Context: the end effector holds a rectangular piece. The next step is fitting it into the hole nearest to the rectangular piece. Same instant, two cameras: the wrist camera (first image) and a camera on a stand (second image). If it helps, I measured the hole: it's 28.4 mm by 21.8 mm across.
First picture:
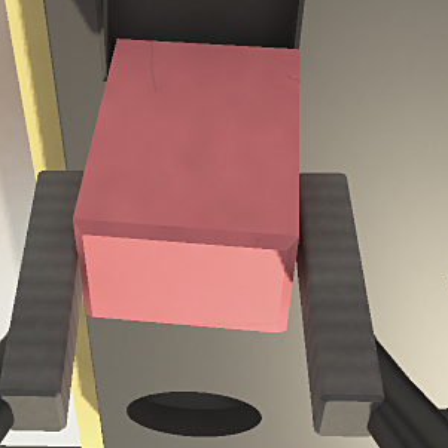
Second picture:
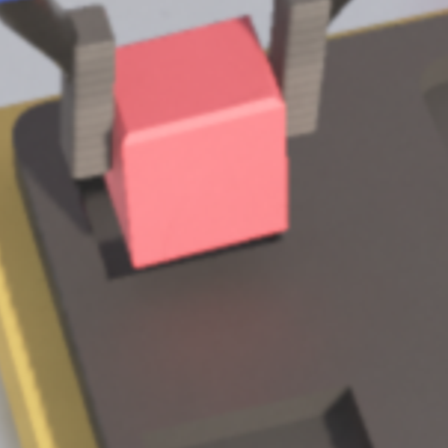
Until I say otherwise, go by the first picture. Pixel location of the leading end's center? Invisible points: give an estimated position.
[207, 88]

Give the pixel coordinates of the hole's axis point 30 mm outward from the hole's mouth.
[189, 174]

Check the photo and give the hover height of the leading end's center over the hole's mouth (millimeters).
7.0 mm

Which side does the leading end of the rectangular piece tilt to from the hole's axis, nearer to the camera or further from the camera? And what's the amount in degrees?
0°

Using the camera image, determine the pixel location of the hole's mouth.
[198, 24]

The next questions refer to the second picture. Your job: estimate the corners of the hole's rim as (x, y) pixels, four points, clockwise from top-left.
[74, 170], [240, 133], [279, 237], [108, 276]

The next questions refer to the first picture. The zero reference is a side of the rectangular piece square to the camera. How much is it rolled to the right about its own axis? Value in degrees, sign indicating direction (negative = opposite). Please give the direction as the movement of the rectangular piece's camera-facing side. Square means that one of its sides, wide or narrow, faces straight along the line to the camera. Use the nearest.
-4

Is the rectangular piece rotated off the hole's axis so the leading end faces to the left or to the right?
right

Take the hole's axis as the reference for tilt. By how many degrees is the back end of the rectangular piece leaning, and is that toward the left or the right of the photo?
3°, toward the left.

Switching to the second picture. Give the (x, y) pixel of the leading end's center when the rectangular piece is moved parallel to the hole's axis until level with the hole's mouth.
[195, 231]

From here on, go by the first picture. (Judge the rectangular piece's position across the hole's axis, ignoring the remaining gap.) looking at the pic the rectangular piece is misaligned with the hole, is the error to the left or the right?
to the right

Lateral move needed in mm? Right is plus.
-1.7 mm

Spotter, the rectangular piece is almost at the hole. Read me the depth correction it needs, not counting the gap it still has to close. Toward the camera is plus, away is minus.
+6.1 mm

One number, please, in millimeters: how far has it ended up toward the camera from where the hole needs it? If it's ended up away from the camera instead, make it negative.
-6.1 mm

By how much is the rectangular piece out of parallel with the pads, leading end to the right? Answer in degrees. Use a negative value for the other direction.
+5

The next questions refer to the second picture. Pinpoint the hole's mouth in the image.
[175, 204]

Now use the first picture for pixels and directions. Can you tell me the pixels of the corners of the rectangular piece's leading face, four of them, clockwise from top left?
[127, 40], [289, 50], [281, 132], [132, 123]

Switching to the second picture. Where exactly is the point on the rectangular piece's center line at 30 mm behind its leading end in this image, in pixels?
[187, 93]

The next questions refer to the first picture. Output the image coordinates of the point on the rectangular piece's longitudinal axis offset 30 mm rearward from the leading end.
[187, 252]

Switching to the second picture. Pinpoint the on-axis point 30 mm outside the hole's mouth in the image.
[175, 90]

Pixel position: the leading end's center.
[195, 206]

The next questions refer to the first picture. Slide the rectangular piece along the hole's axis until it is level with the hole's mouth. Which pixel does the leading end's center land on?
[208, 57]

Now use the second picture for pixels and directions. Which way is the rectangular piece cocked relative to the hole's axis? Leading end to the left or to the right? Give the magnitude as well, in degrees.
right, 2°

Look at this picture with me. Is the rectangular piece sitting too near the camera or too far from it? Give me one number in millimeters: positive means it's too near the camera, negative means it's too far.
+5.5 mm

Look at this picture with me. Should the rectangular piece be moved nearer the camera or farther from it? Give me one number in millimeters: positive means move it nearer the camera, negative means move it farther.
-5.5 mm
